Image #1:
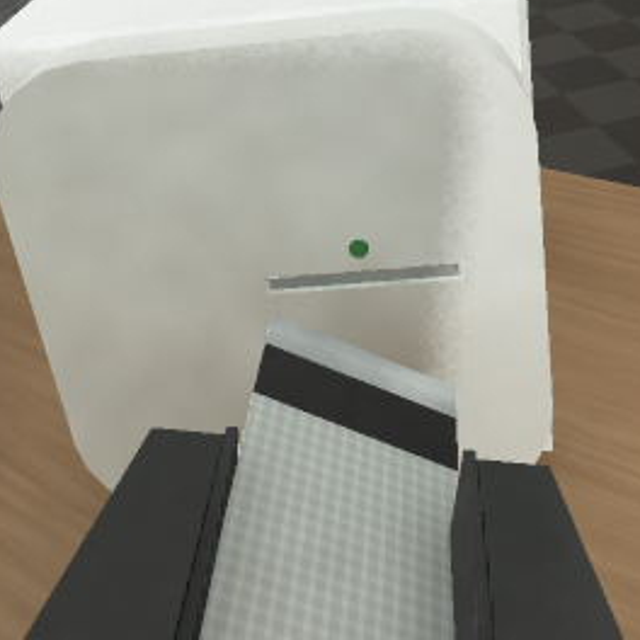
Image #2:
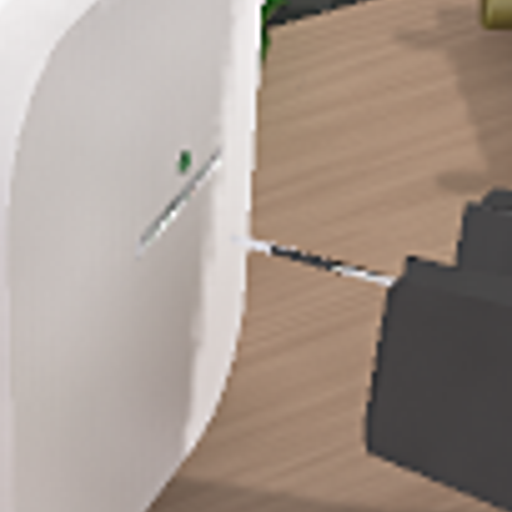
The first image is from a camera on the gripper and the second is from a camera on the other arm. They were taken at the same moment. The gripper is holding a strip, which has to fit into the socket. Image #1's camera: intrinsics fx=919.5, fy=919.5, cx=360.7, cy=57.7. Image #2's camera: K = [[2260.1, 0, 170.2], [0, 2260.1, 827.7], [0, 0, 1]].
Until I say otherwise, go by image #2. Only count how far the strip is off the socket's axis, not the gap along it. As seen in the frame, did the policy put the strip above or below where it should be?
Below
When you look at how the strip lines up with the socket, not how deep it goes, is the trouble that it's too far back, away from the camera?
Yes
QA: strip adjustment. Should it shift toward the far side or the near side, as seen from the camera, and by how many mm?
Near side, 1.4 mm
